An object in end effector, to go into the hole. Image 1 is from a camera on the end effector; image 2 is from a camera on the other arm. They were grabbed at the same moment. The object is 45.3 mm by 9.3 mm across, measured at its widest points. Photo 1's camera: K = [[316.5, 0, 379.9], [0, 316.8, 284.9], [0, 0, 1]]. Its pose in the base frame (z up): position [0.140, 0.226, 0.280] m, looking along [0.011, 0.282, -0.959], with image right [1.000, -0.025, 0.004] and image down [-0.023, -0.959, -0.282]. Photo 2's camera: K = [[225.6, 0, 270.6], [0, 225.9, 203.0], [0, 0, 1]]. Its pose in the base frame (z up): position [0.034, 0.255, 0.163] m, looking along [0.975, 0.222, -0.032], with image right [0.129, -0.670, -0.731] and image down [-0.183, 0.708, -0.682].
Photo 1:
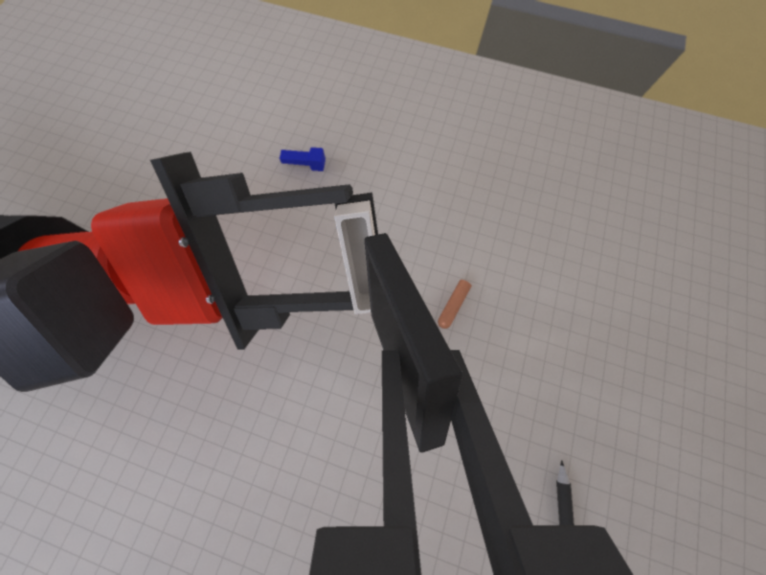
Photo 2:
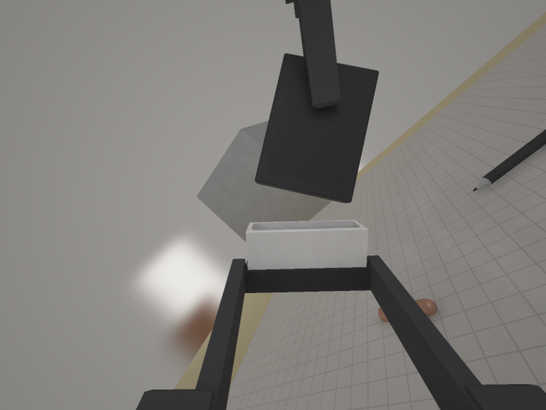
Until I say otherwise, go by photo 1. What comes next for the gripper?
Tilt the object's rear end 15.2° left and 12.6° to the near side, pivoting on its leading end. Turn it 3.2° counterclockwise, as seen from its rear end. Move the object 7.6 mm left and 1.5 mm to the far side. Then guide it straight in.
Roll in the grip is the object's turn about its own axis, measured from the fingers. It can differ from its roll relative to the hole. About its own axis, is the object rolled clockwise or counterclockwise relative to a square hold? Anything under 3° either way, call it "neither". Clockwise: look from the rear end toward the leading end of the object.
neither
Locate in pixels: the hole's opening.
(361, 267)
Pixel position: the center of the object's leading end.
(378, 279)
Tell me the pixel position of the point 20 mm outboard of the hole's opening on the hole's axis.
(359, 289)
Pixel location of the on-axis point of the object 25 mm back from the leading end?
(396, 322)
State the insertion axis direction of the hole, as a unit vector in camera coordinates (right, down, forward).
[-0.02, -0.49, 0.87]
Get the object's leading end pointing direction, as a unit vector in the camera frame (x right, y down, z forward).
[-0.27, -0.65, 0.71]
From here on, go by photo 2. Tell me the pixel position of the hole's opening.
(304, 225)
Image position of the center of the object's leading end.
(301, 192)
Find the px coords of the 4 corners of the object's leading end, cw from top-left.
(254, 180), (352, 202), (346, 203), (256, 183)
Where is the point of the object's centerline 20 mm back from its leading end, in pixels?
(310, 151)
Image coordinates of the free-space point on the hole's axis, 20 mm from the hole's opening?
(304, 180)
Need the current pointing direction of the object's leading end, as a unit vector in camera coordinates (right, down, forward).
[-0.22, 0.97, -0.05]
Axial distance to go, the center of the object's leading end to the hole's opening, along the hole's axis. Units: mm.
13.8 mm
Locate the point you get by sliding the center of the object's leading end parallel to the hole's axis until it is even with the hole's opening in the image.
(301, 220)
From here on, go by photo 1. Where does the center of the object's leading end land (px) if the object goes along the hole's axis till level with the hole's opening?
(377, 265)
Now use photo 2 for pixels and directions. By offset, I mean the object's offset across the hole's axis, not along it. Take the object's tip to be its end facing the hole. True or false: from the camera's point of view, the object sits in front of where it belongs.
False
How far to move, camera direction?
7.6 mm toward the camera.
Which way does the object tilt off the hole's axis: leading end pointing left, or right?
left
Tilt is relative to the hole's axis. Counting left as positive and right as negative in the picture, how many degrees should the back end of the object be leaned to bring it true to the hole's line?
12.7°
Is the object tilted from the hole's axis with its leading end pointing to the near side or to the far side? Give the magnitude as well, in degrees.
15.1° to the near side
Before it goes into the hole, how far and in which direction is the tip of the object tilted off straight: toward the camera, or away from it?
15.1° toward the camera
